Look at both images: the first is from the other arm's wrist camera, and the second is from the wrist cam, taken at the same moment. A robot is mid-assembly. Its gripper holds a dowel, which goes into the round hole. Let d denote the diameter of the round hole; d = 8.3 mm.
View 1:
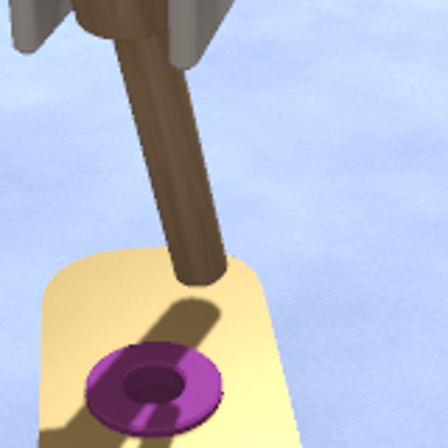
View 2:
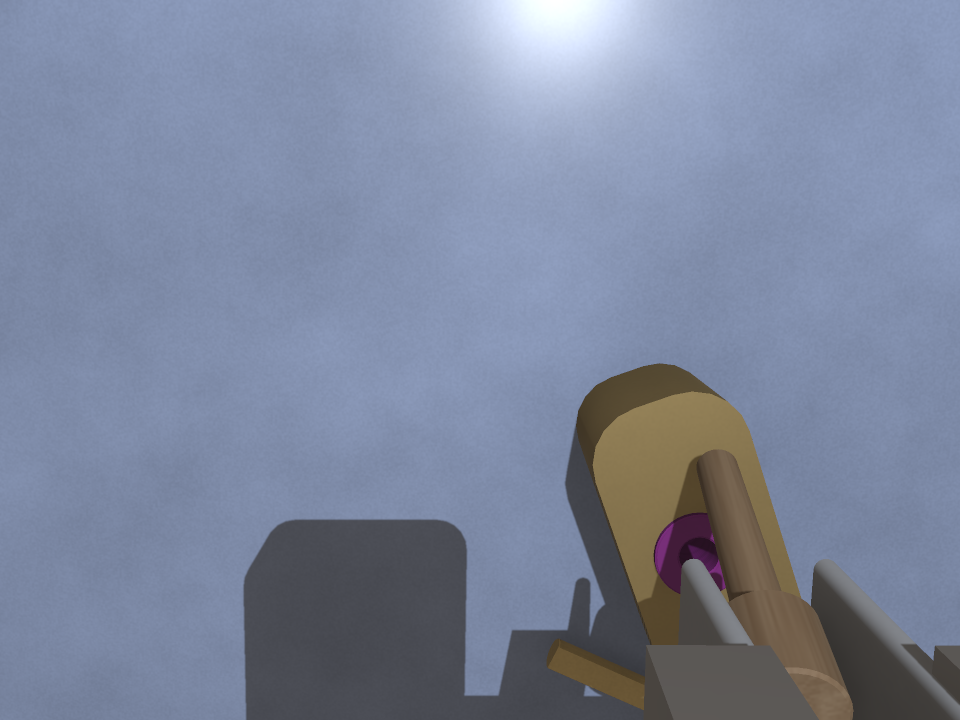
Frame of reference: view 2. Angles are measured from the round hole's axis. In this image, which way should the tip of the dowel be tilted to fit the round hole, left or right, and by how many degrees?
Left, 6.4 degrees
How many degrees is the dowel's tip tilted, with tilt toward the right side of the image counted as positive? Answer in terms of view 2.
6.4°
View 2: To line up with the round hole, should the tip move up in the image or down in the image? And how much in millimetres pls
21 mm down
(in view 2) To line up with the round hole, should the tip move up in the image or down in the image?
Down
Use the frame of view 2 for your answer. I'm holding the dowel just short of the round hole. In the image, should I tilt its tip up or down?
Down
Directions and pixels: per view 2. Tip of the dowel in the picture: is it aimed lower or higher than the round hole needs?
higher
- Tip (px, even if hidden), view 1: (202, 272)
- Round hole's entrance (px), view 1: (153, 382)
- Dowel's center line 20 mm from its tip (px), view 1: (177, 171)
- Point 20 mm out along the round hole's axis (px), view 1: (149, 258)
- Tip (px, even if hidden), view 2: (716, 463)
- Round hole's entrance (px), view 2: (699, 557)
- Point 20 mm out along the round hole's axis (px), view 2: (728, 603)
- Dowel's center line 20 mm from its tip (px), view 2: (733, 521)
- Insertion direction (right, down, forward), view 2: [0.01, -0.18, 0.98]
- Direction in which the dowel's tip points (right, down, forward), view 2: [0.12, -0.39, 0.91]
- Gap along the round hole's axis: 3 mm
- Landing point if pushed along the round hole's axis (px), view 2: (711, 458)
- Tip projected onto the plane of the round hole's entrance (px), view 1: (202, 292)
